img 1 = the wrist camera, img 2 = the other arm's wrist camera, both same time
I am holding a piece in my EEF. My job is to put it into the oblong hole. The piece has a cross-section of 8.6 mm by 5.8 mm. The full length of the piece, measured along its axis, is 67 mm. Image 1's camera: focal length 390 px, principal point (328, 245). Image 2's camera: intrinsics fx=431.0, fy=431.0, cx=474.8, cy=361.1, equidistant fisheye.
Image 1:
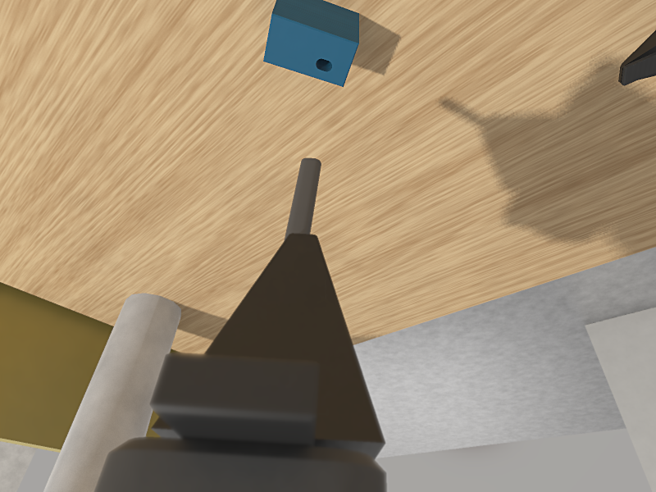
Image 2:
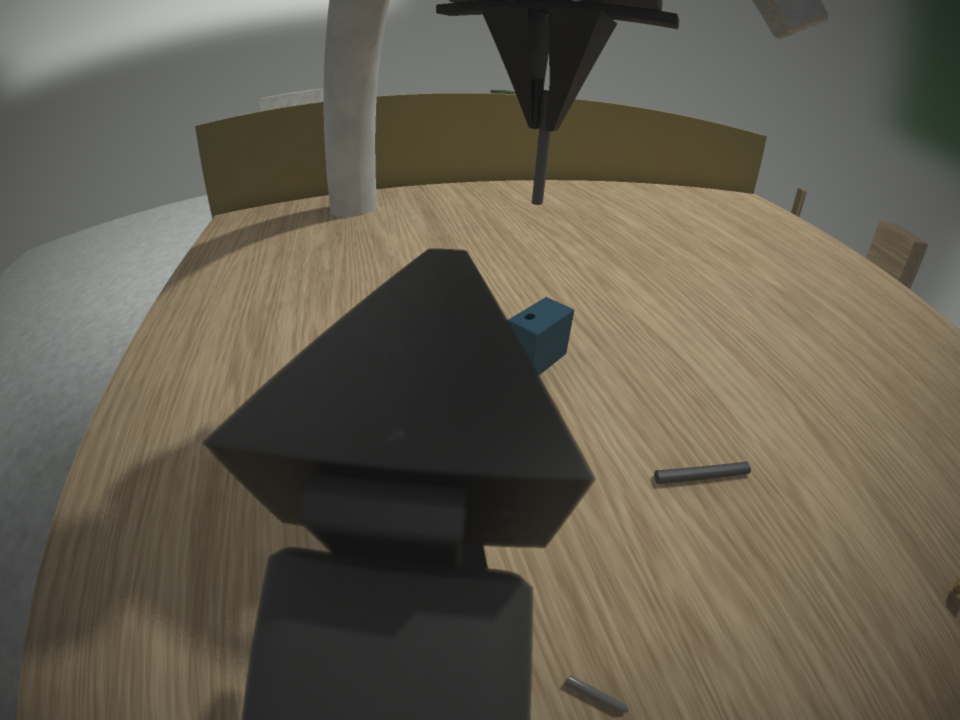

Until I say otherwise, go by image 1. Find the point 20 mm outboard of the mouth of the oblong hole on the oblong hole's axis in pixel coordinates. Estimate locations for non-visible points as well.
(321, 84)

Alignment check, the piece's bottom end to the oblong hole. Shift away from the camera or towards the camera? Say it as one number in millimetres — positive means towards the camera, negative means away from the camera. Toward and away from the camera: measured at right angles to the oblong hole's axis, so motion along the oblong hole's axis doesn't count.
3.3

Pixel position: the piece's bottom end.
(311, 163)

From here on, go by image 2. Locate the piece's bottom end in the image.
(537, 203)

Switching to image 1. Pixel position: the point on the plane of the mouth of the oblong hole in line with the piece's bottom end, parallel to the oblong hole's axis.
(321, 71)

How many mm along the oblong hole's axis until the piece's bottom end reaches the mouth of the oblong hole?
77.9 mm

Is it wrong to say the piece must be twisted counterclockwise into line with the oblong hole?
Yes

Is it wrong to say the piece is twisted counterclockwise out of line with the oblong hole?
No

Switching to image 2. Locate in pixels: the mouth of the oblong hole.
(529, 316)

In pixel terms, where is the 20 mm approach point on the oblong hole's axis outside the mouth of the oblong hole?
(532, 290)

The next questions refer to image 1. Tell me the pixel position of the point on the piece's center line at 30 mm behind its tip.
(301, 215)

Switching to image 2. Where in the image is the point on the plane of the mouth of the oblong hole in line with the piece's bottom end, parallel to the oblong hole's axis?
(526, 314)

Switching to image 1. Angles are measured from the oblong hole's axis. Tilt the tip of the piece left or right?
Left

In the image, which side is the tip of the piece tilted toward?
Right

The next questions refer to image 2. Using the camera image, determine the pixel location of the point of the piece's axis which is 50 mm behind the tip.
(545, 119)

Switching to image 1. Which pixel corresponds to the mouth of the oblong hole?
(324, 65)

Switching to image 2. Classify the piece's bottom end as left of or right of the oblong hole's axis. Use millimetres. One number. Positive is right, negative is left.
-2.7
